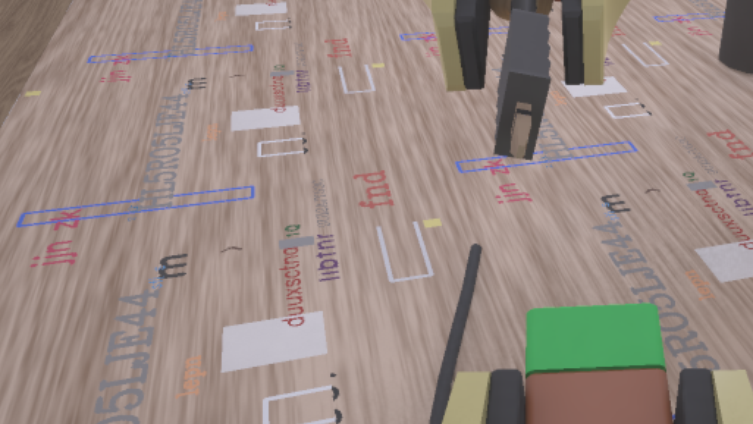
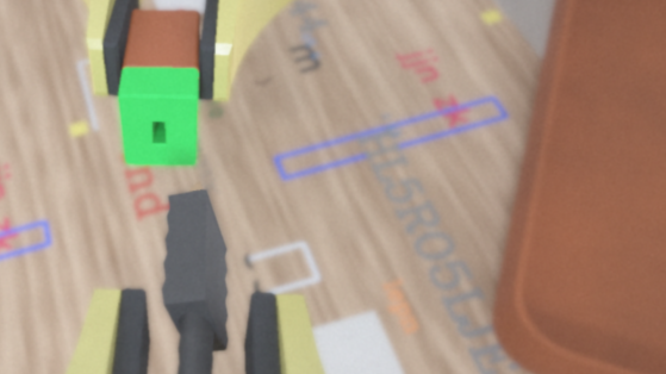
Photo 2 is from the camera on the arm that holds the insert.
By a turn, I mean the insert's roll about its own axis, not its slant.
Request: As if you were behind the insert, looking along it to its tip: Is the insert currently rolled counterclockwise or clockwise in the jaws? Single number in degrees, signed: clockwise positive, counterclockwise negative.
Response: -14.9

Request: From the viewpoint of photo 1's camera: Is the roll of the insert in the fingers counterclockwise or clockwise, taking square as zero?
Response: clockwise
